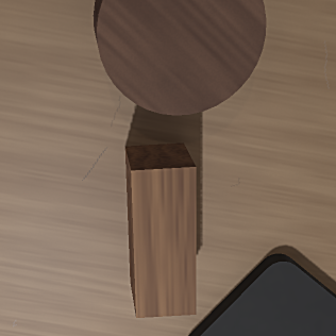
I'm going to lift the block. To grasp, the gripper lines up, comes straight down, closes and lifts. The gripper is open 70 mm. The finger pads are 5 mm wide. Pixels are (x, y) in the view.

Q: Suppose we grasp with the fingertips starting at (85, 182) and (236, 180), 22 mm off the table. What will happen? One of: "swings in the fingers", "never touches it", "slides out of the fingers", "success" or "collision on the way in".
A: success
